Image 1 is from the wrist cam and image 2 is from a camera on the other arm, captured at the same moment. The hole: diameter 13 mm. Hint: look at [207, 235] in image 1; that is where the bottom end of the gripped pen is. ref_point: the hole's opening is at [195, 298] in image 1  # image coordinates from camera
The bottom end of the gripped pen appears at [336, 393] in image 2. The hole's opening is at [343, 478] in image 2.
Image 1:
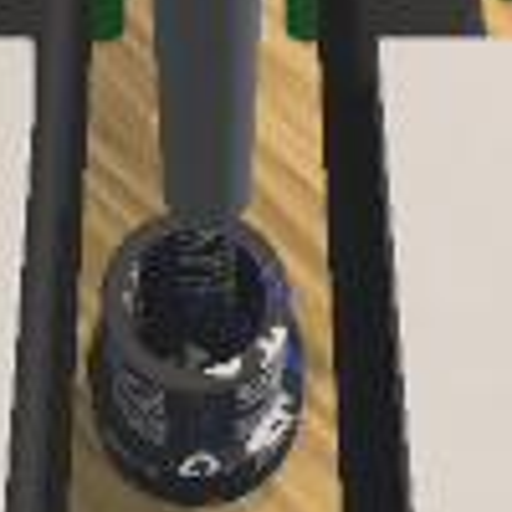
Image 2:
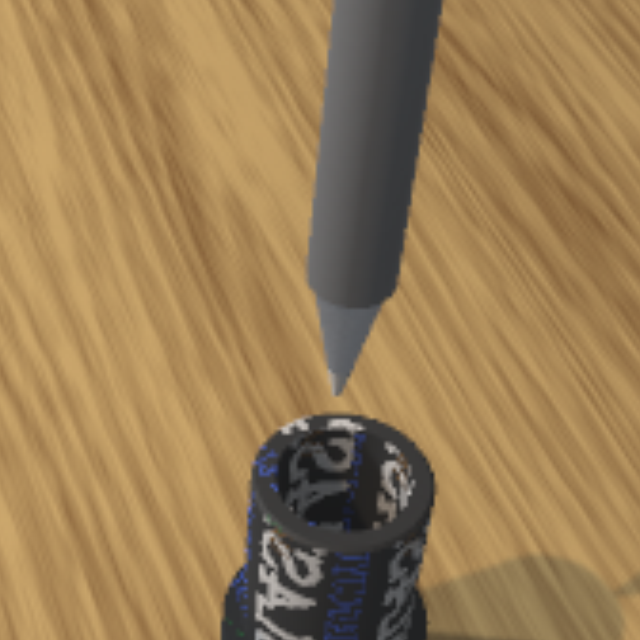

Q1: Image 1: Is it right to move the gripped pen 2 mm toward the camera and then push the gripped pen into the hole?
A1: Yes. It's already straight, so go ahead.
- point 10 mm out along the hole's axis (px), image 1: [195, 266]
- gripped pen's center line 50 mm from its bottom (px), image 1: [206, 24]
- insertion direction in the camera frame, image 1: [0.00, 0.49, 0.87]
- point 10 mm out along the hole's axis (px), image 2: [353, 405]
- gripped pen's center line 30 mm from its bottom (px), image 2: [374, 108]
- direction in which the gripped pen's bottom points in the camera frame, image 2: [-0.08, 0.65, 0.76]
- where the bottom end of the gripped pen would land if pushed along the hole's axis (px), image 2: [325, 487]
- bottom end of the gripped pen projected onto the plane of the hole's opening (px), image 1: [207, 277]
